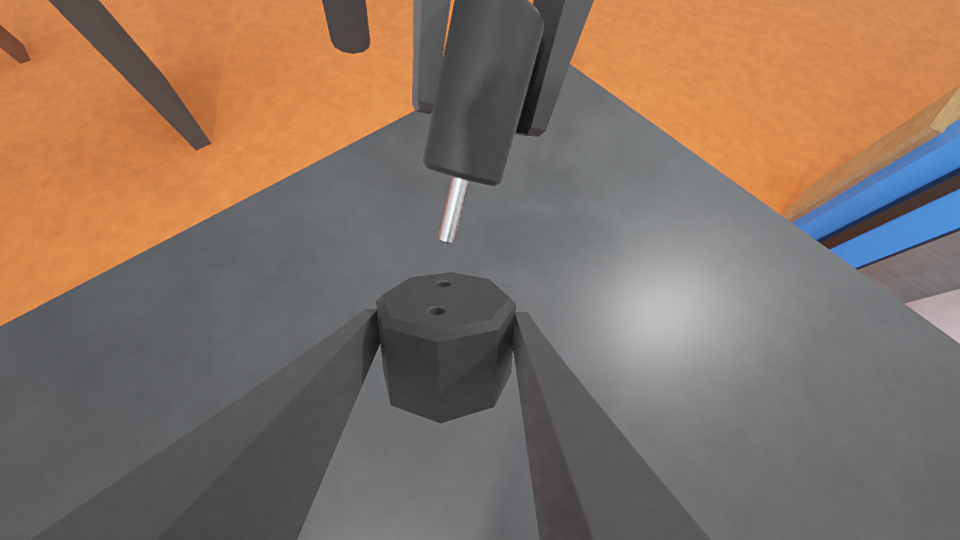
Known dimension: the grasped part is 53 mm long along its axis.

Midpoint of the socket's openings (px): [440, 295]
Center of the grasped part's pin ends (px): [448, 234]
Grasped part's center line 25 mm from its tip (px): [469, 145]
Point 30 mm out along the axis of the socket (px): [438, 199]
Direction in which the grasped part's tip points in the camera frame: [-0.25, 0.92, 0.29]
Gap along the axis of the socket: 20.0 mm
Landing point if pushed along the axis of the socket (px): [449, 296]

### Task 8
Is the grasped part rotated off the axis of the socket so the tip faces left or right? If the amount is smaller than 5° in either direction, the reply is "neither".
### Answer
Left

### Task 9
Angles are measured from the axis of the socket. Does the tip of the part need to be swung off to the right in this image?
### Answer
Yes.

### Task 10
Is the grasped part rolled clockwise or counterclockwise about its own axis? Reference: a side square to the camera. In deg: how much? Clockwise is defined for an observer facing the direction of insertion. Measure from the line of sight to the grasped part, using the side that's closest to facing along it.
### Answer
2° clockwise

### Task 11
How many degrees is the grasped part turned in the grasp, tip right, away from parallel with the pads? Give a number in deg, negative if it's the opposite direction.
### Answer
-5

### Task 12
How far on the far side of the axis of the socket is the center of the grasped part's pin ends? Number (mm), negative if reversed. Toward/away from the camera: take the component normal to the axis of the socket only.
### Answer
-0.4

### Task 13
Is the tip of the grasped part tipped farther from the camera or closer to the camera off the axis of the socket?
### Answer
Closer

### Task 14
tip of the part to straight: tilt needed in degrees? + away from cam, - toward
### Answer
+3°

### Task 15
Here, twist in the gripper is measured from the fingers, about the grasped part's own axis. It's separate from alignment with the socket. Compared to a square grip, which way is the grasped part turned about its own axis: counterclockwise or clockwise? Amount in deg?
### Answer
16° clockwise
